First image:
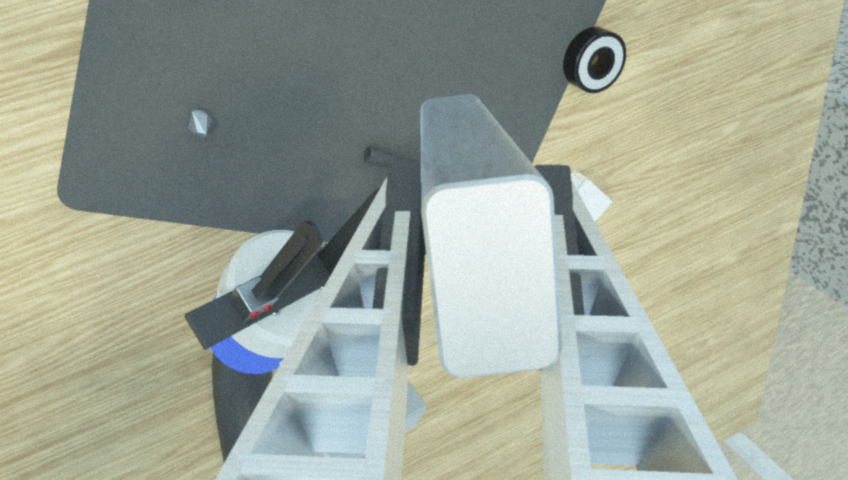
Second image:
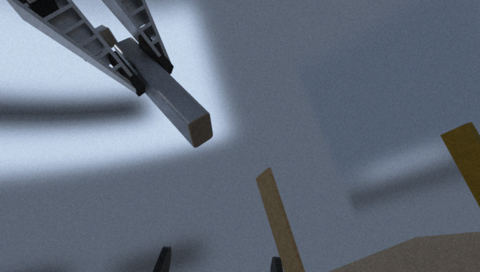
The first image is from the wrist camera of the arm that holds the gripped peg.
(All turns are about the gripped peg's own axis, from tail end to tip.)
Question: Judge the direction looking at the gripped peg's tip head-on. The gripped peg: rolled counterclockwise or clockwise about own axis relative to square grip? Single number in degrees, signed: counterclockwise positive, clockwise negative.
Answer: -6.9
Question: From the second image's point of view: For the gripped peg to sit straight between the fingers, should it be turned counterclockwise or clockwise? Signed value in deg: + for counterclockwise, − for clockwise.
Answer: 6.9
